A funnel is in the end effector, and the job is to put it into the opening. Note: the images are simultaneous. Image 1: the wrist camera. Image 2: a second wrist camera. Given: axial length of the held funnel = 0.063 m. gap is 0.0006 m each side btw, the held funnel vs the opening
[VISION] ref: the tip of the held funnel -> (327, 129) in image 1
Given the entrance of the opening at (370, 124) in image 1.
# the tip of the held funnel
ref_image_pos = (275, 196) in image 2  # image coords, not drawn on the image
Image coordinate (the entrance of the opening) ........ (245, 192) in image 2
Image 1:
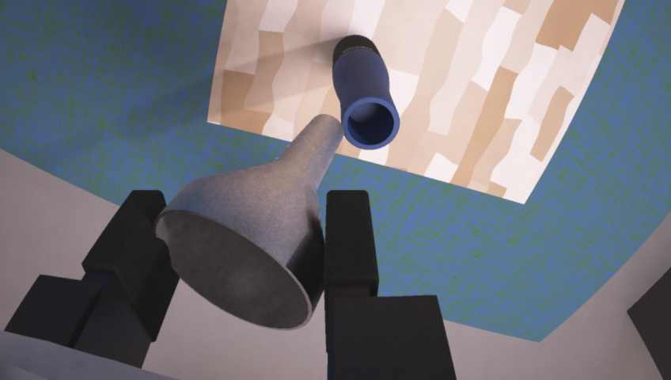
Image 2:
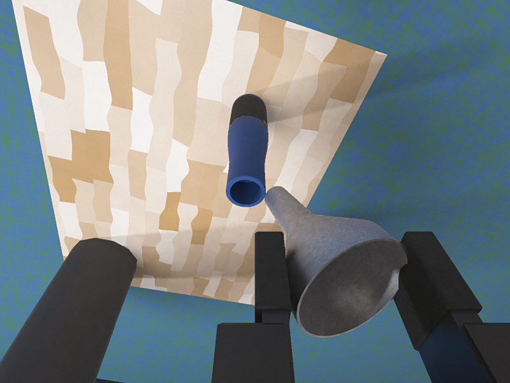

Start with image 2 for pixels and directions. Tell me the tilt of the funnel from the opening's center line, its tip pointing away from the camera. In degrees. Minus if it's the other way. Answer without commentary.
+8
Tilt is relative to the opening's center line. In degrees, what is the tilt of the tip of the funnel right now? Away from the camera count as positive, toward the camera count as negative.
+8°
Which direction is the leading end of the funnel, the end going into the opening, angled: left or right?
left
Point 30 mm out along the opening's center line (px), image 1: (379, 168)
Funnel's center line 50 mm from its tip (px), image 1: (253, 238)
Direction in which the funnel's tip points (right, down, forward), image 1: [0.34, -0.63, 0.70]
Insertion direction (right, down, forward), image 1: [0.00, -0.55, 0.83]
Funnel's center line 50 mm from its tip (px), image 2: (332, 264)
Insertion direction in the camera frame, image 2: [0.00, -0.62, 0.79]
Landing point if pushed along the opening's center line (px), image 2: (275, 192)
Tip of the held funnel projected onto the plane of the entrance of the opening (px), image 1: (327, 125)
